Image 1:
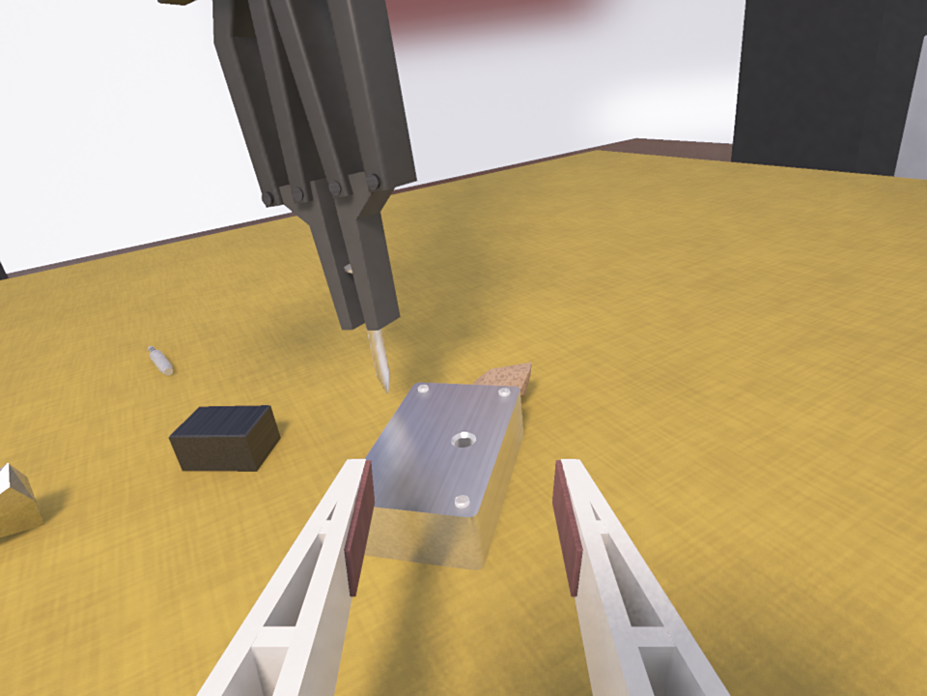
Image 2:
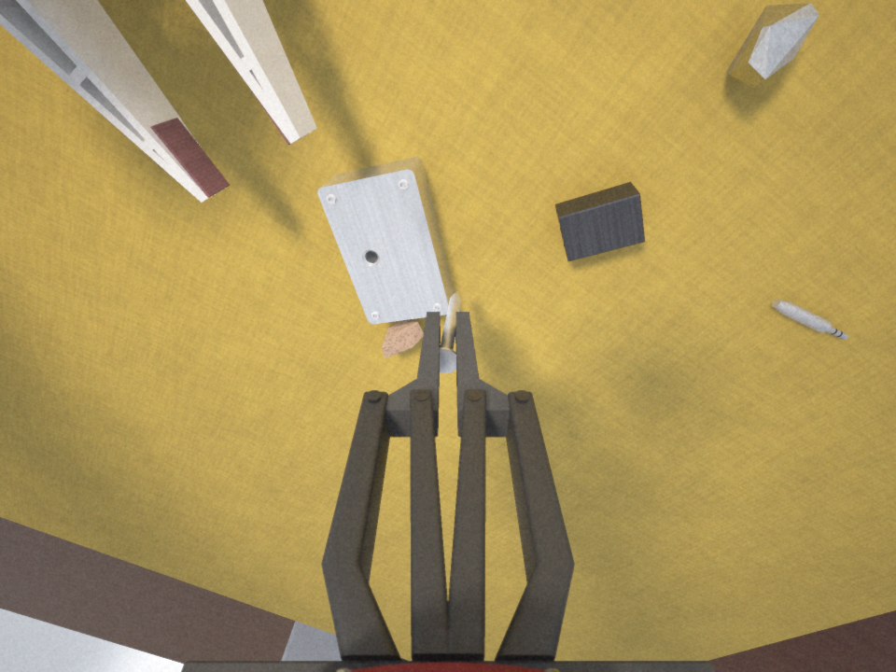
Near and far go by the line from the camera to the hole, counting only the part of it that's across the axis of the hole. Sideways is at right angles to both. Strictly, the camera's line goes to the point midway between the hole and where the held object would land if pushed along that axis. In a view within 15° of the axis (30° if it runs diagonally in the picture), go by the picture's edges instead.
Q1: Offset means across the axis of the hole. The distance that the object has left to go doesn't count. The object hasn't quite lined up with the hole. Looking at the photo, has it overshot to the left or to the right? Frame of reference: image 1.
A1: It has overshot to the left.
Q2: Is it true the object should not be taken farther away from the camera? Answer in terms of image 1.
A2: Yes
